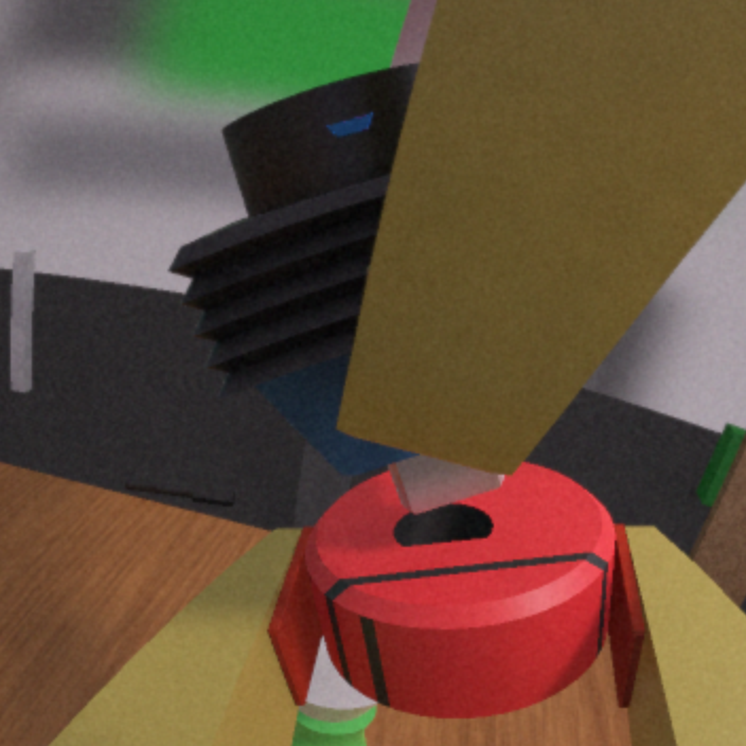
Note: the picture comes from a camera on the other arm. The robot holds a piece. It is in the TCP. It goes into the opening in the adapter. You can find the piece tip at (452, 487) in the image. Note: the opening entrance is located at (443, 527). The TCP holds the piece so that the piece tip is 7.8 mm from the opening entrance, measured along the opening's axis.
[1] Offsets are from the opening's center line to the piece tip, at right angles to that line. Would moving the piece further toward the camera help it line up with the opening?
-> No
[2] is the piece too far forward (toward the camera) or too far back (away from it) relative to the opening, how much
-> too far forward, 4.3 mm
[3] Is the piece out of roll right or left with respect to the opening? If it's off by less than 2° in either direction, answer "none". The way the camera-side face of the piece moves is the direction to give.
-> right
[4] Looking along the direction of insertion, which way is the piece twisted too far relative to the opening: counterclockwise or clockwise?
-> counterclockwise
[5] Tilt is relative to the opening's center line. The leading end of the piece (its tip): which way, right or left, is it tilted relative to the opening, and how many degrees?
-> Right, 11°
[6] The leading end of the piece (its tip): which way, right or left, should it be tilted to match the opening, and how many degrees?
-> Left, 11°
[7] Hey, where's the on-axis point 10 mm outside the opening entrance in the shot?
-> (437, 456)
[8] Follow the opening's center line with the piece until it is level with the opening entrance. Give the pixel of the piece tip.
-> (457, 543)
